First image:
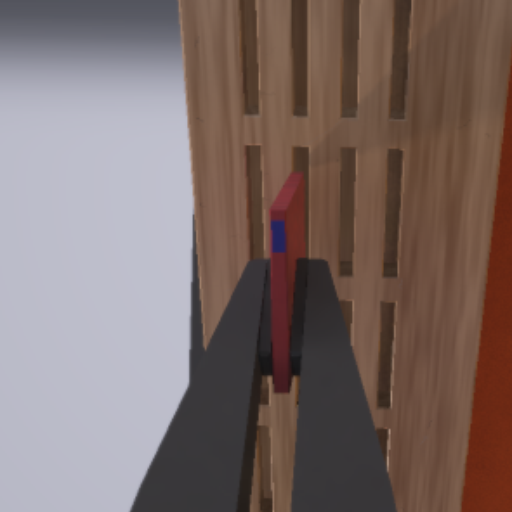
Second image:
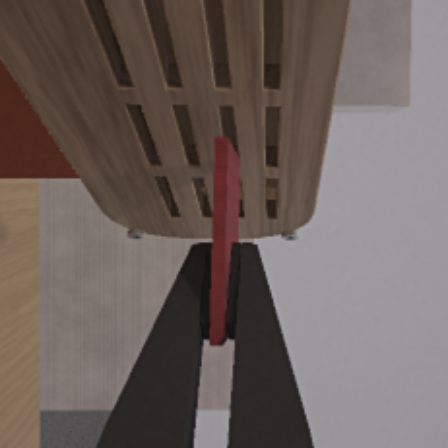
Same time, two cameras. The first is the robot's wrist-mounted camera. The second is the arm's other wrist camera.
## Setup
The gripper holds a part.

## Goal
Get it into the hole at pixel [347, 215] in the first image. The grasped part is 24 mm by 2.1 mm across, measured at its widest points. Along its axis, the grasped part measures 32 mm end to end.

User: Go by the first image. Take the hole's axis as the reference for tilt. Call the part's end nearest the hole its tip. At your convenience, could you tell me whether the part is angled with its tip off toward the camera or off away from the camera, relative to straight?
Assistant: Away
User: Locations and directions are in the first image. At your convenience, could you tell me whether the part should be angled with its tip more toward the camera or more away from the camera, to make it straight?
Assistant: Toward
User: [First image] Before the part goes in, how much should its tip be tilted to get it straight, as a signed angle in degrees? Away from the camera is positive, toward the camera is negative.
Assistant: -17°
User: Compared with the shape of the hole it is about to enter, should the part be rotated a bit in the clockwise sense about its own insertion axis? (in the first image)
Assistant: Yes
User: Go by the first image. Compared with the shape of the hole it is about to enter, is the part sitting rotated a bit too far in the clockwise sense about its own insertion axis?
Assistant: No
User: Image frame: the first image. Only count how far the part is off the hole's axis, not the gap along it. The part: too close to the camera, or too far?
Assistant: Too far
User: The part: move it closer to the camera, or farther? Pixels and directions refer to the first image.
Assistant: Closer
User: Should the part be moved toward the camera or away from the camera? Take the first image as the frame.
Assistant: toward the camera
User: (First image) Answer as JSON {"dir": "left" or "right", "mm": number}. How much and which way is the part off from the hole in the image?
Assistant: {"dir": "left", "mm": 7.5}
